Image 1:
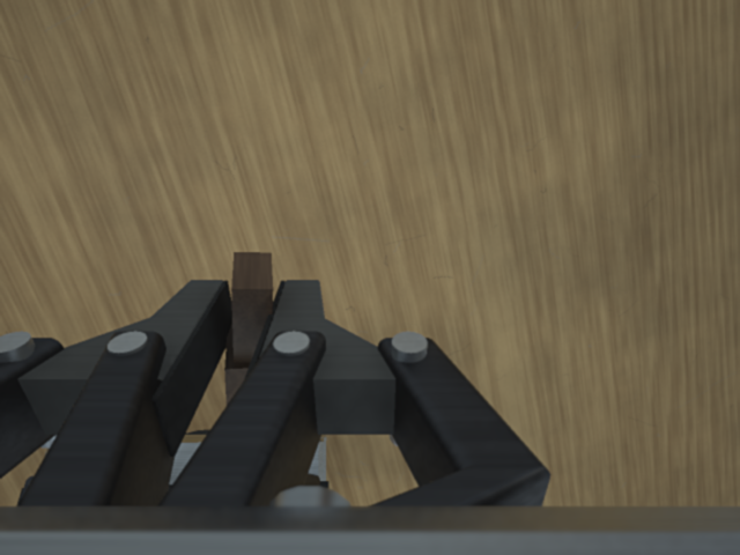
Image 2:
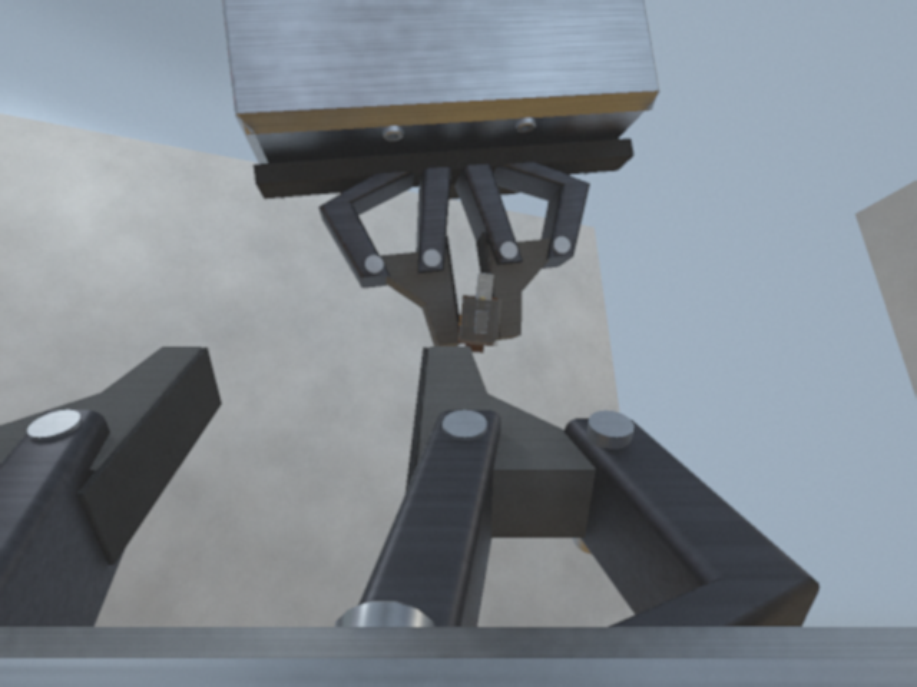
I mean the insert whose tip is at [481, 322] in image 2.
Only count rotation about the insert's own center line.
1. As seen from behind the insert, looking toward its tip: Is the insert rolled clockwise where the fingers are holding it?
no

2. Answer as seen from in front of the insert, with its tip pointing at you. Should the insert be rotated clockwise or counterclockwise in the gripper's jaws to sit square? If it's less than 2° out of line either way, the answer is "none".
counterclockwise

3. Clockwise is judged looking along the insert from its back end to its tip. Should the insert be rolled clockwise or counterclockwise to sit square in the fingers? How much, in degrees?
clockwise, 11.8°

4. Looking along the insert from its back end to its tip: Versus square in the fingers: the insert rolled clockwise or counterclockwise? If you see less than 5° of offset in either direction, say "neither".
counterclockwise
